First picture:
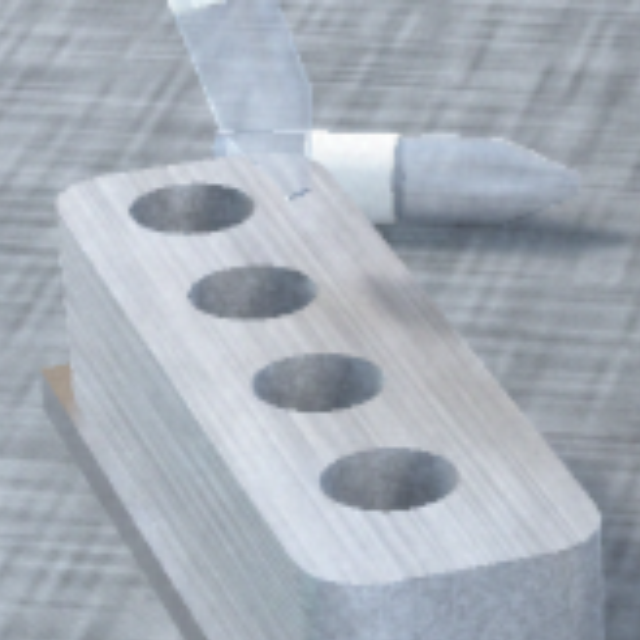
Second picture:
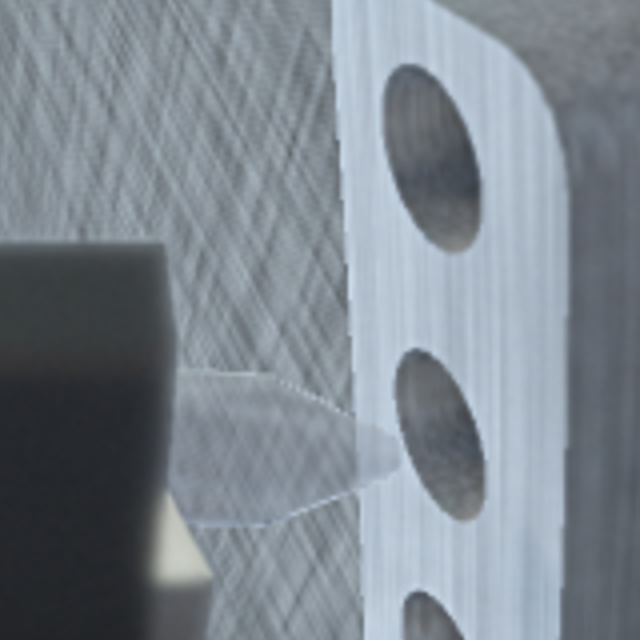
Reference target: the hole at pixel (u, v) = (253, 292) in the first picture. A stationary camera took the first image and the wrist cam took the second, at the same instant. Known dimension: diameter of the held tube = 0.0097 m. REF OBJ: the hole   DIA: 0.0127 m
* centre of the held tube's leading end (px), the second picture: (395, 456)
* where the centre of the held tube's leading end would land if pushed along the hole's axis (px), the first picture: (303, 262)

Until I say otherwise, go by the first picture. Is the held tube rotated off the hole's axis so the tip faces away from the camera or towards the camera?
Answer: towards
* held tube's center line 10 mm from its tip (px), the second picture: (246, 449)
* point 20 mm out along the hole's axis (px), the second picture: (179, 528)

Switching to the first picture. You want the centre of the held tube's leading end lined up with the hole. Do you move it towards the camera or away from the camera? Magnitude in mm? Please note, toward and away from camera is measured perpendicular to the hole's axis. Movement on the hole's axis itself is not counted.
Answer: towards, 7 mm

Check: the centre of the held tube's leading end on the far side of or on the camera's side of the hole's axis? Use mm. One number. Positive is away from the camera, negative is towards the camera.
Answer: 7
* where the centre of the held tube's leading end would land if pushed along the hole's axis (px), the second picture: (488, 422)
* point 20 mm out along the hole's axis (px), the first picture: (239, 96)
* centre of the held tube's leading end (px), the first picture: (298, 194)

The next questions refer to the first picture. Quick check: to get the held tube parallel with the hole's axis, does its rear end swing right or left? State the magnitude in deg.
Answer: right, 18°

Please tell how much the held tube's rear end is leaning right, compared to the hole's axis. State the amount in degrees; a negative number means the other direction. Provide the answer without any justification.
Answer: -18
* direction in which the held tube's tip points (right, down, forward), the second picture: [0.99, 0.06, 0.10]
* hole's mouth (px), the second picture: (439, 435)

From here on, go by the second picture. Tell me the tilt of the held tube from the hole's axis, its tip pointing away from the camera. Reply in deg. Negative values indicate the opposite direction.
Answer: -2
